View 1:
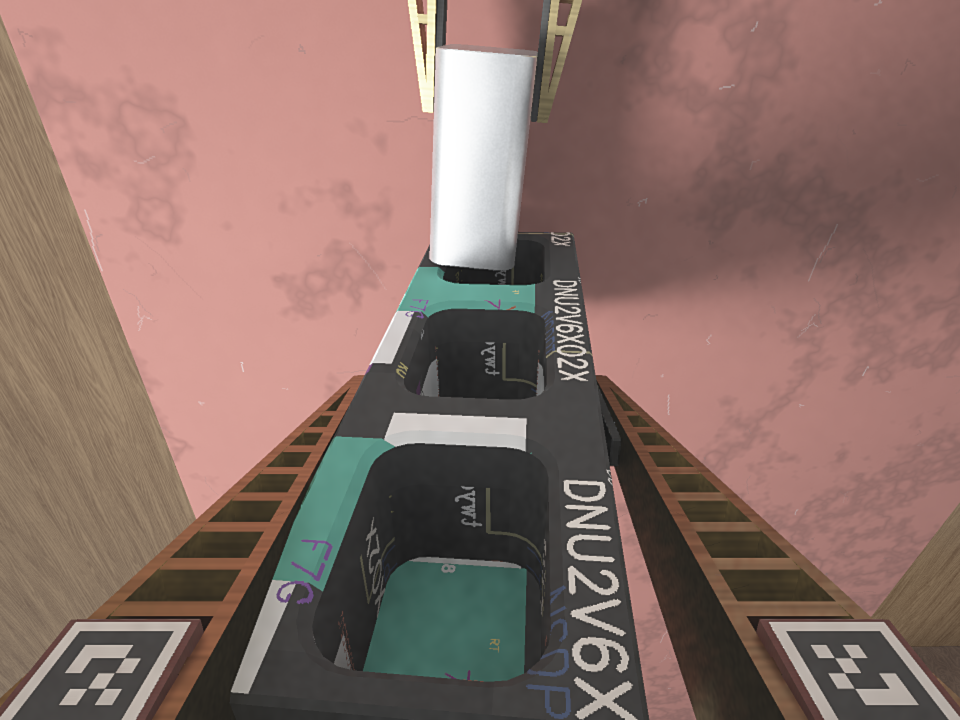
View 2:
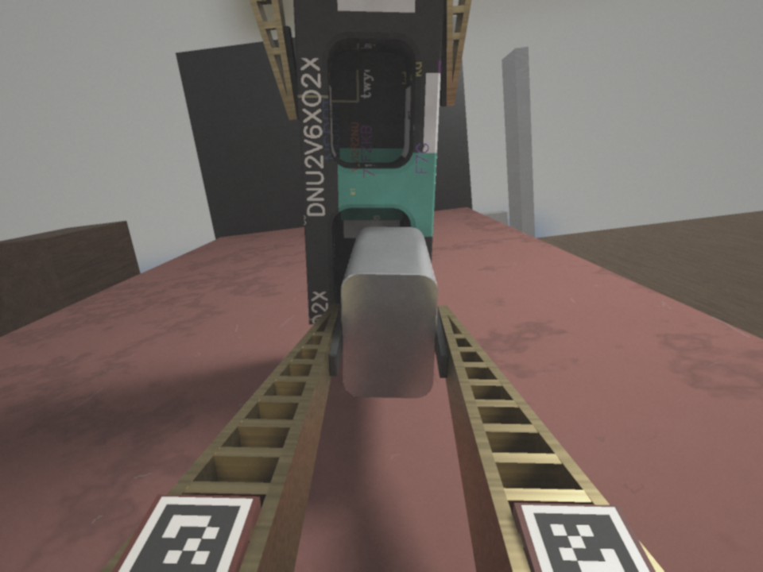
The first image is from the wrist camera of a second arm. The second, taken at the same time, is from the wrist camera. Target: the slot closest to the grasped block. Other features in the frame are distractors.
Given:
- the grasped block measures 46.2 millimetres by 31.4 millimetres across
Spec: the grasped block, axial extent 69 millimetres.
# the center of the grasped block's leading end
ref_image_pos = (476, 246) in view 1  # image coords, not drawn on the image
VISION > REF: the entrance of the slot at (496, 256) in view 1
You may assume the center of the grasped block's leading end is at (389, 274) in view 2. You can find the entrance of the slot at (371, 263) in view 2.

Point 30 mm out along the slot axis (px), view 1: (496, 176)
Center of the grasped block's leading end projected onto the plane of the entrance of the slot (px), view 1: (476, 251)

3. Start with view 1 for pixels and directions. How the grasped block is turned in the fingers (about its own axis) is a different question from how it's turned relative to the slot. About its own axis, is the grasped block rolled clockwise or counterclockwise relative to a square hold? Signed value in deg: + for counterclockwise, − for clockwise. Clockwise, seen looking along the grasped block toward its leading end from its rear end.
-0.1
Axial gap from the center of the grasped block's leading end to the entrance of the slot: 1.8 mm
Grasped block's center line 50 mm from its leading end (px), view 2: (389, 316)
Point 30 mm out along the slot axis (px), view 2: (375, 283)
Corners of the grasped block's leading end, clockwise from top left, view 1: (445, 225), (517, 232), (513, 272), (426, 263)

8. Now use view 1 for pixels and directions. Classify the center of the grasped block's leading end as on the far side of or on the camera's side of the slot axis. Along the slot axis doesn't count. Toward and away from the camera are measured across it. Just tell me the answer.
Far side
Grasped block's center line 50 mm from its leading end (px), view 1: (486, 109)

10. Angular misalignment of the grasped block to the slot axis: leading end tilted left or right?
Left

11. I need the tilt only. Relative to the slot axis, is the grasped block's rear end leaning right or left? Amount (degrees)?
Right, 4.9°

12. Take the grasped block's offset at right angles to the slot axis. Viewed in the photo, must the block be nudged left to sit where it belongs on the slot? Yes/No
No

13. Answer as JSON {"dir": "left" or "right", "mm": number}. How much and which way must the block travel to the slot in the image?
{"dir": "right", "mm": 7.9}
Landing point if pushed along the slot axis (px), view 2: (389, 273)
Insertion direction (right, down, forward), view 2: [-0.06, -0.33, 0.94]

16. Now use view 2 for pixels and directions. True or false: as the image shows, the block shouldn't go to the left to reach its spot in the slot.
False

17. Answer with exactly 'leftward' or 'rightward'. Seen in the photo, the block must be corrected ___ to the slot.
leftward

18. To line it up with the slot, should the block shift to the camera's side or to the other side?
the camera's side
